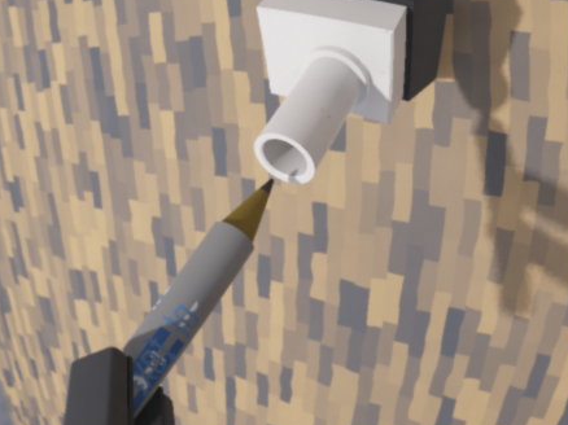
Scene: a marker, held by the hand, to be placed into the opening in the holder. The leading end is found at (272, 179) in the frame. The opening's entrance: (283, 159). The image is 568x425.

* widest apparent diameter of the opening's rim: 50 px
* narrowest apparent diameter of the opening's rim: 30 px
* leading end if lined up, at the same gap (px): (275, 172)
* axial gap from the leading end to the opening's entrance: 5.0 mm
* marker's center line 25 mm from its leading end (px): (220, 256)
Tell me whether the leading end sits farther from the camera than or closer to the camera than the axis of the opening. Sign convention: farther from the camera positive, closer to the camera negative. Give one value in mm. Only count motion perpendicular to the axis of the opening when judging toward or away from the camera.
3.3
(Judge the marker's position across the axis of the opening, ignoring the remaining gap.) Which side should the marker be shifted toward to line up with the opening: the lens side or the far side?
the lens side
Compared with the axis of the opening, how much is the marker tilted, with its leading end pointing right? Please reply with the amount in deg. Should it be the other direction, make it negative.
0
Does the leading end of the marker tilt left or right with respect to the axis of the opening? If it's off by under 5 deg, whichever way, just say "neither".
neither
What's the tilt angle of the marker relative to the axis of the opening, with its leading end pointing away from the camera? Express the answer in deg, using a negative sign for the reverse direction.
-6
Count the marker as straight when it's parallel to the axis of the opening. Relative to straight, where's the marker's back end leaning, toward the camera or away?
It's leaning away from the camera.
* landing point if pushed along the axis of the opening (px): (281, 166)
